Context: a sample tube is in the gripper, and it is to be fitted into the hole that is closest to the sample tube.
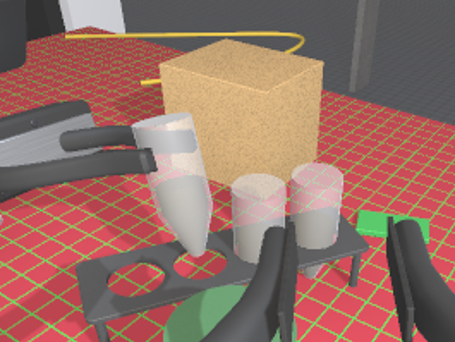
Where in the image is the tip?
(197, 254)
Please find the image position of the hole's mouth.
(200, 261)
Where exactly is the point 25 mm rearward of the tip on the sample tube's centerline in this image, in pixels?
(186, 210)
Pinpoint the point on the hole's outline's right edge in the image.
(226, 258)
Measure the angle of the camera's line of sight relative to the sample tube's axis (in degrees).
67°
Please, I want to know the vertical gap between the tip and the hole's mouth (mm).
4 mm
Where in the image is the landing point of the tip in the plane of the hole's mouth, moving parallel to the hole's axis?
(198, 260)
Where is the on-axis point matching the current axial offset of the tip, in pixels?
(199, 255)
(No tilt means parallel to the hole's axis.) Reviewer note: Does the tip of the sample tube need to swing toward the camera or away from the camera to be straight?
The tip needs to swing 15° away from the camera.
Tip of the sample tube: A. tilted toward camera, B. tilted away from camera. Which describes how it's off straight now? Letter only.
A
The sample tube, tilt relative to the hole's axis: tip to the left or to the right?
Right
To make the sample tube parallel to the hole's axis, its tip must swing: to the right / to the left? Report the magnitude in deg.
Left, 8°
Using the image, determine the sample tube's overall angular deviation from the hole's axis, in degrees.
17°
